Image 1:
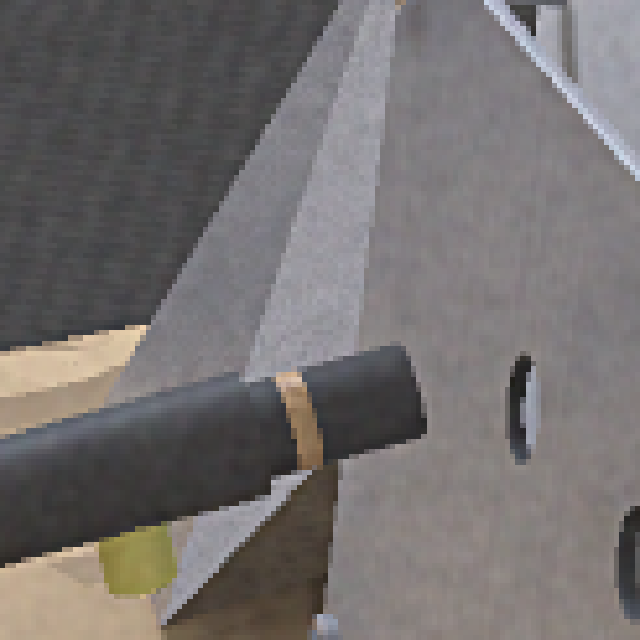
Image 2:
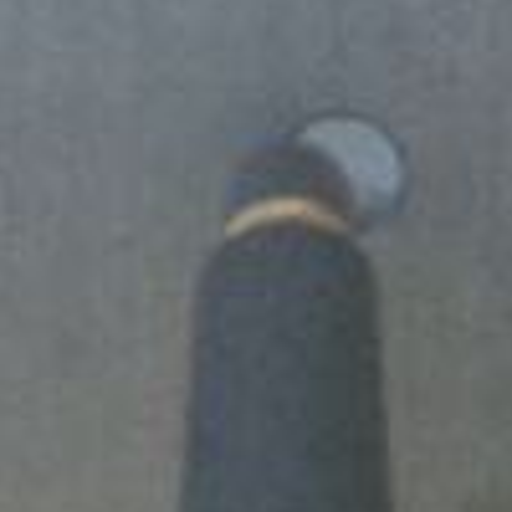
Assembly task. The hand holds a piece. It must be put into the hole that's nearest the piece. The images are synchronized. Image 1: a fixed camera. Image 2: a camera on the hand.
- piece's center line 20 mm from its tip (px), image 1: [213, 444]
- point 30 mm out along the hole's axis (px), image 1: [219, 403]
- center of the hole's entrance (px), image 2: [341, 177]
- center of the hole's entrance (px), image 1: [522, 409]
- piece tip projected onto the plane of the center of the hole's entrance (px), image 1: [511, 391]
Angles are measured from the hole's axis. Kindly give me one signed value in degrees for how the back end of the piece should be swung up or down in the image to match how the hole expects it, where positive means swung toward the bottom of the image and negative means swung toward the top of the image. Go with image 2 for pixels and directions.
-17.5°
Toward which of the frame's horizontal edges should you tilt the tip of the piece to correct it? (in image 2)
Toward the bottom edge
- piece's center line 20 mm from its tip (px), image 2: [287, 330]
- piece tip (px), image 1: [412, 389]
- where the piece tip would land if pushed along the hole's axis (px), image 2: [287, 174]
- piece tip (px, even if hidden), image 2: [288, 194]
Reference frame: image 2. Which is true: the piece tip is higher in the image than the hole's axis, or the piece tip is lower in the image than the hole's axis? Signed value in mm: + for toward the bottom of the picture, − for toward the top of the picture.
-0.3
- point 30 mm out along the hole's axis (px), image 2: [354, 247]
